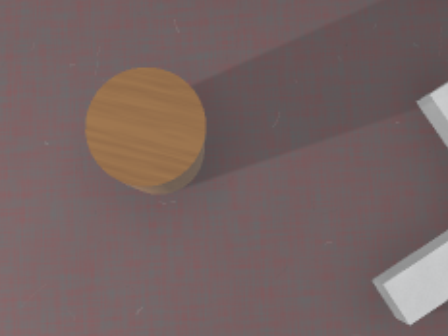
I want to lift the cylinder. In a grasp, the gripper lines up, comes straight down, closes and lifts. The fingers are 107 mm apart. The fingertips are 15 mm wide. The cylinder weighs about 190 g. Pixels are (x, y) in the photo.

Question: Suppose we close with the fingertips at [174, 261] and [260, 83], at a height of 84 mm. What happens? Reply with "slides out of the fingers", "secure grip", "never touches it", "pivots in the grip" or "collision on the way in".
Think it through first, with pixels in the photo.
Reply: Way in: clear.
Between the pads: nothing. They close 5 mm to the side of it.
Answer: never touches it
